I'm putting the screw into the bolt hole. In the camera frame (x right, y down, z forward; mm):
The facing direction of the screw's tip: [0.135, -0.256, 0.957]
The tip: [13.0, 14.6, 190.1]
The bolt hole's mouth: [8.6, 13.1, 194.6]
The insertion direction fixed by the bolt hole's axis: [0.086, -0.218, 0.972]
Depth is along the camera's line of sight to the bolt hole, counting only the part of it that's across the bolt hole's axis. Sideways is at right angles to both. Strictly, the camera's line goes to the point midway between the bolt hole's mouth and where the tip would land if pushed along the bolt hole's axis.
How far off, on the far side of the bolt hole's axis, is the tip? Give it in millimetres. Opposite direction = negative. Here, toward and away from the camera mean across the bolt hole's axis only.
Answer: 0.1

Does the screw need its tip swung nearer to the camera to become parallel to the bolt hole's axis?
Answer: no

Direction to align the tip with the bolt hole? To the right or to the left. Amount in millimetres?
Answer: 4.8 mm left

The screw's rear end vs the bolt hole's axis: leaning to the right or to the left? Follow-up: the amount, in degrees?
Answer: 2.6° left
